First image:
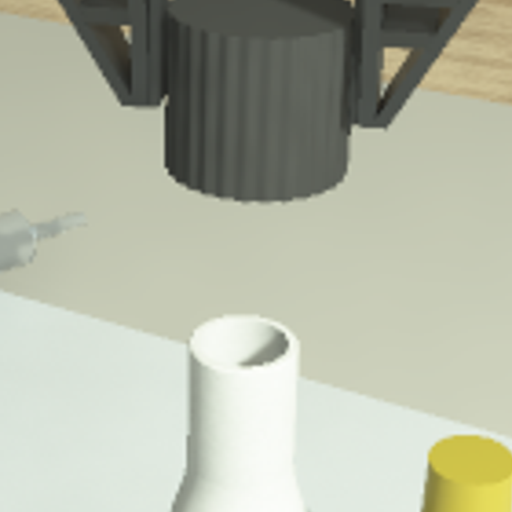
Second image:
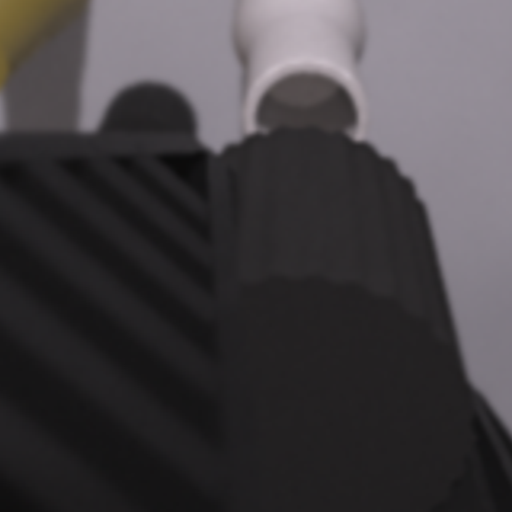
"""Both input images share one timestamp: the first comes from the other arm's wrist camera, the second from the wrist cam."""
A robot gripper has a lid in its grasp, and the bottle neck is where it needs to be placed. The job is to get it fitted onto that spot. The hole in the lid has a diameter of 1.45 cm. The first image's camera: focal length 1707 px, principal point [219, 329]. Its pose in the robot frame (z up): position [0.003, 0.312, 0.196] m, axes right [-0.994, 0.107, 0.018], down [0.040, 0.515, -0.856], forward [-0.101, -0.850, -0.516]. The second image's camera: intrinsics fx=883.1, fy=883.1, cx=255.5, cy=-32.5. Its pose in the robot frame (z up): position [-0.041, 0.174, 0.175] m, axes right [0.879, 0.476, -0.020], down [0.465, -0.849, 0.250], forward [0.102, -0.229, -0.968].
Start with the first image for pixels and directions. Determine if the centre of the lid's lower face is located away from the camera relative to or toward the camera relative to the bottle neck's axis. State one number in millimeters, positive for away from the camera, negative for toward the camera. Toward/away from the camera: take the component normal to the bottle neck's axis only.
1
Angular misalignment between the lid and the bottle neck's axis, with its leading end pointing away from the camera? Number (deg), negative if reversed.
-3
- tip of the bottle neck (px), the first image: [243, 342]
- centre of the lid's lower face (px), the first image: [256, 165]
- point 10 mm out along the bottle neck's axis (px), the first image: [245, 268]
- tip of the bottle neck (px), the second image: [306, 119]
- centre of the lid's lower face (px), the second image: [300, 243]
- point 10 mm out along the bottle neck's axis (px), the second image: [310, 165]
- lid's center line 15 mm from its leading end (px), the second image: [299, 385]
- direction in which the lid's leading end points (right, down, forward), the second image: [0.05, -0.28, 0.96]
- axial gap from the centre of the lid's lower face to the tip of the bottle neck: 23 mm
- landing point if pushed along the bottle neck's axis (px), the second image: [294, 122]
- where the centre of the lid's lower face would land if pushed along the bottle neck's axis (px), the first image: [250, 338]
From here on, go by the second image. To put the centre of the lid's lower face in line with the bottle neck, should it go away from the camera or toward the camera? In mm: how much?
0 mm
